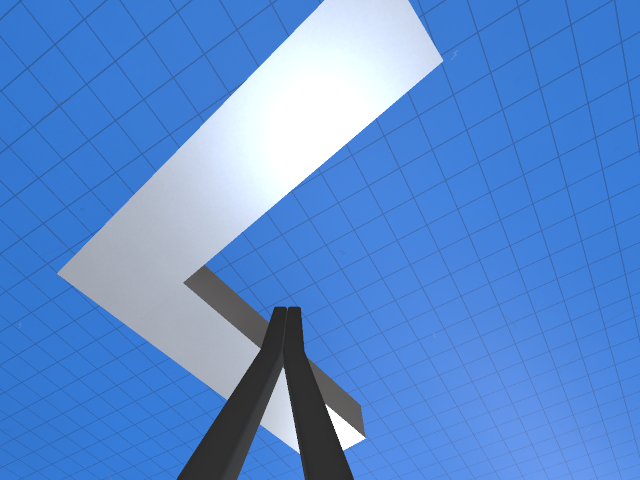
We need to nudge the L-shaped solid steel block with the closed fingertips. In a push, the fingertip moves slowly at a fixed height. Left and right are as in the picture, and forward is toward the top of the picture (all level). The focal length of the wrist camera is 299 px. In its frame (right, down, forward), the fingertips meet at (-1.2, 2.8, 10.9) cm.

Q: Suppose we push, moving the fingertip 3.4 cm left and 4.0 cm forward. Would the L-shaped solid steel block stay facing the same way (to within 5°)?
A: Yes.
